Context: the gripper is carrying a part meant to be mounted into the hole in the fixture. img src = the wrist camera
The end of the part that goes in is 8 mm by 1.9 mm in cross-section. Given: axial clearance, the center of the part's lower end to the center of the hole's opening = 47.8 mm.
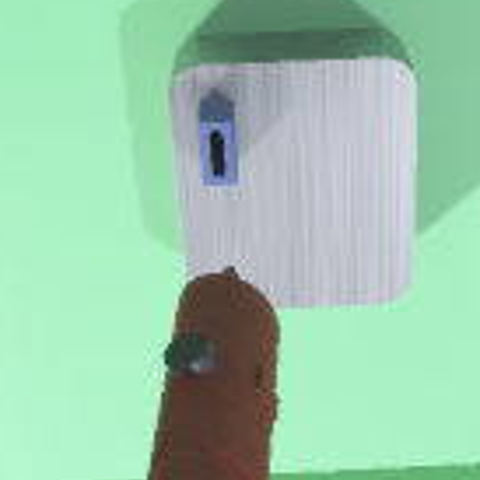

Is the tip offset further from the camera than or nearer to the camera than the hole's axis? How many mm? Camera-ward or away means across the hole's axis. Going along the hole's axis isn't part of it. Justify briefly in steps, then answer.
Tip at [234, 276], hole at [217, 154]
Gap along the axis ≈ 47.8 mm
Pushed straight in, it lands at [239, 117]
Its miss has a component of 37.5 px nearer to the camera
Scale that way ≈ 5.79 px/mm
Offset = 37.5 / 5.79 = 6.5 mm
So: nearer, 6.5 mm

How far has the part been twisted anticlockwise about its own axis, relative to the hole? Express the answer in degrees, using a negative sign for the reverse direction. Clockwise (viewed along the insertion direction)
+17

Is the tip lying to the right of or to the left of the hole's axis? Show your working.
Tip at [234, 276], hole at [217, 154]
Gap along the axis ≈ 47.8 mm
Pushed straight in, it lands at [239, 117]
Its miss has a component of 20.0 px to the right
Scale that way ≈ 6.32 px/mm
Offset = 20.0 / 6.32 = 3.2 mm
So: right

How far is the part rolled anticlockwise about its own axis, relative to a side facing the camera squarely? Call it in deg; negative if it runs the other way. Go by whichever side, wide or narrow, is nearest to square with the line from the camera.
+26

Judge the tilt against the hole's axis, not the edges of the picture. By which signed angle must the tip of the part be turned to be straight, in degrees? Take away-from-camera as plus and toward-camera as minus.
+10°

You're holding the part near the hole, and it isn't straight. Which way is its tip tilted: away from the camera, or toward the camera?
toward

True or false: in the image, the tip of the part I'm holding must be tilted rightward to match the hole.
False

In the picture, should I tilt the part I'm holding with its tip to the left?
Yes
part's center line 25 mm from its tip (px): [215, 430]
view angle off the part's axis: 41°
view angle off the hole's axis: 25°
